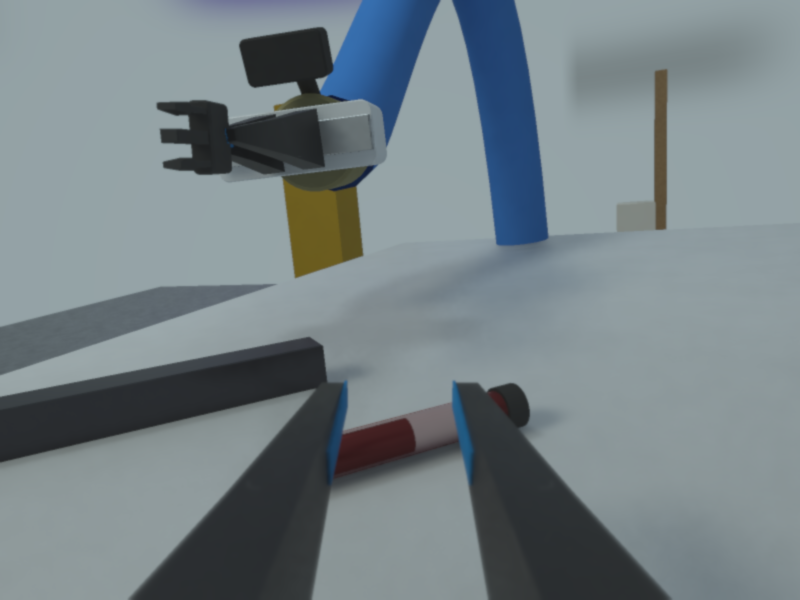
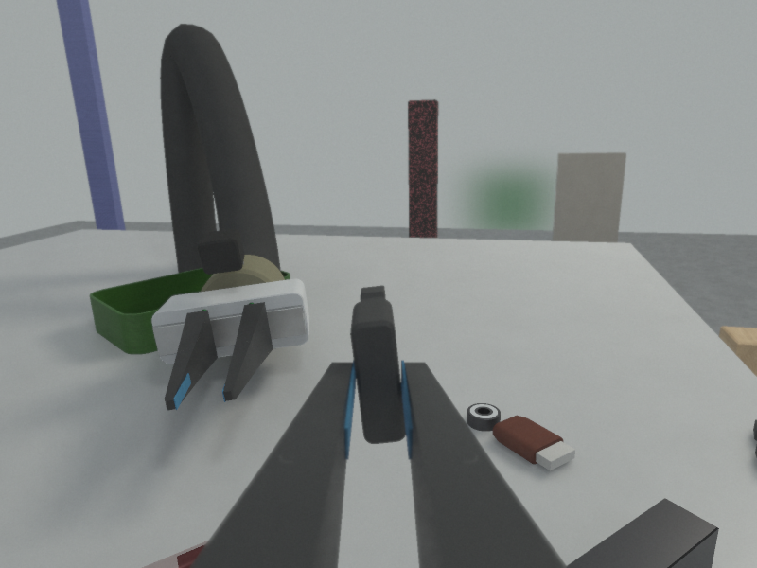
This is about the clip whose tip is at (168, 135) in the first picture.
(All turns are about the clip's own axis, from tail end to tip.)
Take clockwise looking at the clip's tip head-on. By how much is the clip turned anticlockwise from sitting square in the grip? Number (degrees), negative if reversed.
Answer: -6
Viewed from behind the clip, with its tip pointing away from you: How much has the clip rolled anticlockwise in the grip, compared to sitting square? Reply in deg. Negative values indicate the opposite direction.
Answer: 6
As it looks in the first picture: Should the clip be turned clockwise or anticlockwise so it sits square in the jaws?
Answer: anticlockwise
